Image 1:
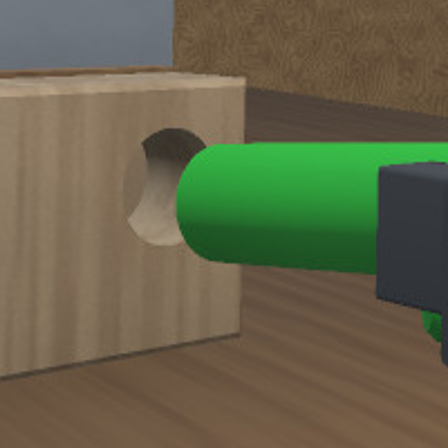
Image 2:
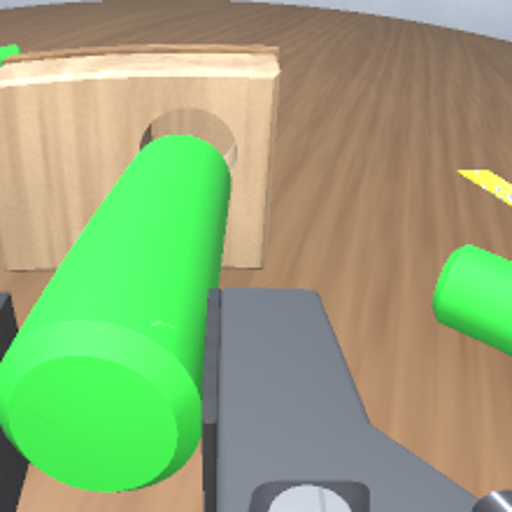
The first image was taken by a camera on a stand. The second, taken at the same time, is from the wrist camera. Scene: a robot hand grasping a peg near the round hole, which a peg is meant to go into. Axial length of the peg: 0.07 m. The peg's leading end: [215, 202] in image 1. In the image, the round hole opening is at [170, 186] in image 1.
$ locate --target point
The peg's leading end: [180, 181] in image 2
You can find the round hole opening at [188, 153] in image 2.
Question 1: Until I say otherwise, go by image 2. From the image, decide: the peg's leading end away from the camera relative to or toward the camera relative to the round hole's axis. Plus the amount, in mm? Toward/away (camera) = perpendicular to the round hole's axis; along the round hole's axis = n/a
Away, 1.3 mm
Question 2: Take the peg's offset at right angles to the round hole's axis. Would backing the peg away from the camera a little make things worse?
Yes
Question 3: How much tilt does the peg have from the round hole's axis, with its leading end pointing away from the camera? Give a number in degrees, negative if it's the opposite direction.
4.4
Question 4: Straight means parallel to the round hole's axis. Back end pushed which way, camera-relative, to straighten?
Away from the camera.
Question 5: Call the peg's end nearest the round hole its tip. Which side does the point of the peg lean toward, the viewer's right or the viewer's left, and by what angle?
The viewer's right, 2.9°
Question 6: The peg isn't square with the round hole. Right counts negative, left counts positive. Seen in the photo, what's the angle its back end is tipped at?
2.9°
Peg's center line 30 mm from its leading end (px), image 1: [340, 207]
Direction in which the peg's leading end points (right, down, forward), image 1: [-0.70, 0.09, 0.71]
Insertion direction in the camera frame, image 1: [-0.73, 0.00, 0.69]
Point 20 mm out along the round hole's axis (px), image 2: [179, 191]
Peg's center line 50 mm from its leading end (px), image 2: [129, 313]
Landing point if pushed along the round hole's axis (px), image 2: [185, 159]
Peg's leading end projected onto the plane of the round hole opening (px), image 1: [167, 194]
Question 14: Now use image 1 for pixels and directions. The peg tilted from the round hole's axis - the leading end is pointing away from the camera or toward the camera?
Away
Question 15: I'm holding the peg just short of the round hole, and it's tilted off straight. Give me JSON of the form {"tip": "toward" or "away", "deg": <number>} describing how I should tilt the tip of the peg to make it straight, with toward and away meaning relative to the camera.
{"tip": "toward", "deg": 2.9}
